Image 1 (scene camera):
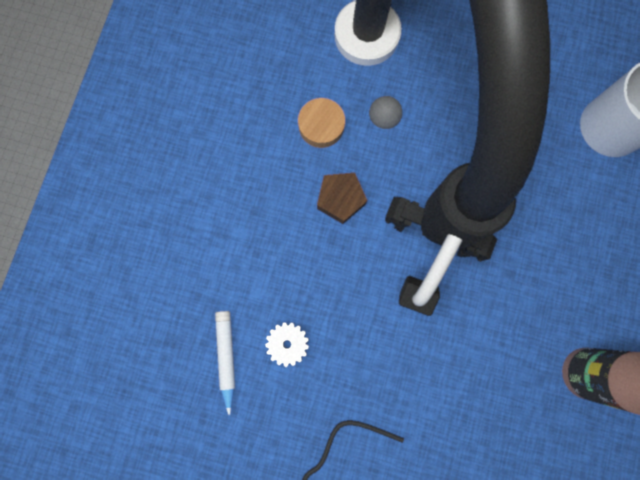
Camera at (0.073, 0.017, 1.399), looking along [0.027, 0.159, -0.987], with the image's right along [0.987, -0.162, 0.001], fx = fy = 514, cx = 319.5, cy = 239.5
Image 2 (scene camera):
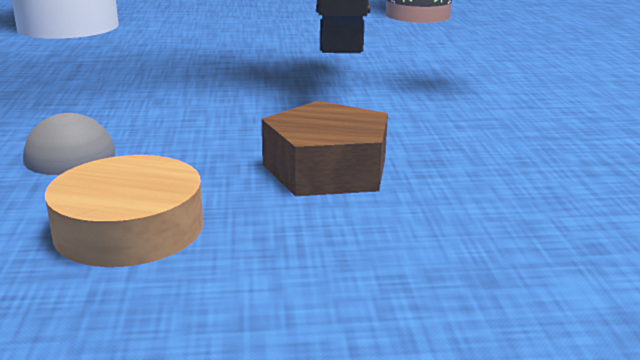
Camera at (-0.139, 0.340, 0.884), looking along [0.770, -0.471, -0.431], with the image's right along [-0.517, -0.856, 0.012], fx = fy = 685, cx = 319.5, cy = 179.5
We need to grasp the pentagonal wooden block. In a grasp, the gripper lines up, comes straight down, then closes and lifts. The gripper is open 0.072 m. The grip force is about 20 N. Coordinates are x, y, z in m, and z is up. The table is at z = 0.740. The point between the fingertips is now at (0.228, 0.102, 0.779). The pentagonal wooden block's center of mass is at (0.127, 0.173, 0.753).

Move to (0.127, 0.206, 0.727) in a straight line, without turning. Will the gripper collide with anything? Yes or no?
Yes
